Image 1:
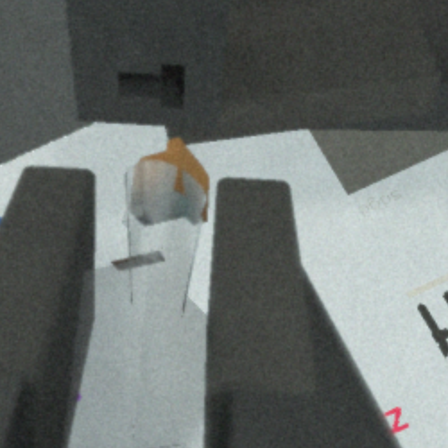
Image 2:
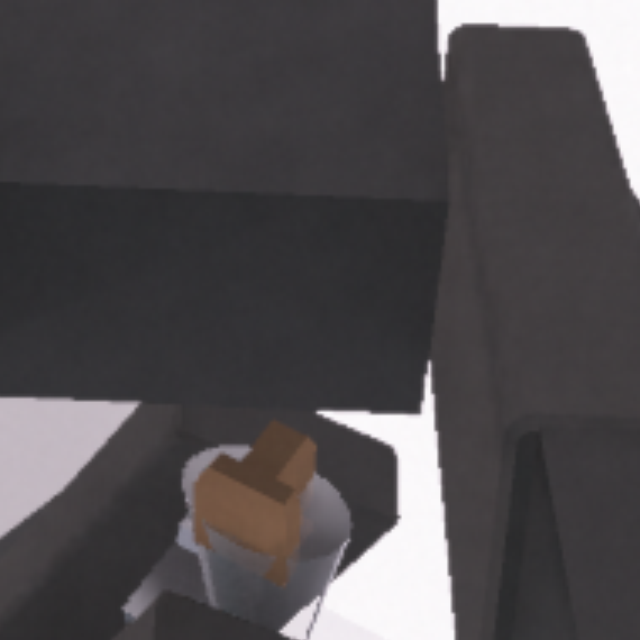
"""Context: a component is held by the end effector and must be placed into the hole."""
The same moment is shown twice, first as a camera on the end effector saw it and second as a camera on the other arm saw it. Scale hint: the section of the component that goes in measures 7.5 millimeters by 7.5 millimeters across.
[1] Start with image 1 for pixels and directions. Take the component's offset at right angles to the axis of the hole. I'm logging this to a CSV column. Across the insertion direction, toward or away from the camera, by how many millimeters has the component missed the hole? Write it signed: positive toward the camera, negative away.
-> 1.0
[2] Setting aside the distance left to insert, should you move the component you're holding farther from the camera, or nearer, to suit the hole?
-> Farther
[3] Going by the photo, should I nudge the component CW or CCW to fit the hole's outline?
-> Nudge it 29° CW.
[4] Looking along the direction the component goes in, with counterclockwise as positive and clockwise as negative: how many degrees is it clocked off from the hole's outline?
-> 29°
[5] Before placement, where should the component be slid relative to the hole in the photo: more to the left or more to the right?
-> It should be slid more to the left.
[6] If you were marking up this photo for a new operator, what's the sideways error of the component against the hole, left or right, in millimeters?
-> Right, 3.0 mm
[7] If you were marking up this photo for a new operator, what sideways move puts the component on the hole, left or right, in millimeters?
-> Left, 3.0 mm
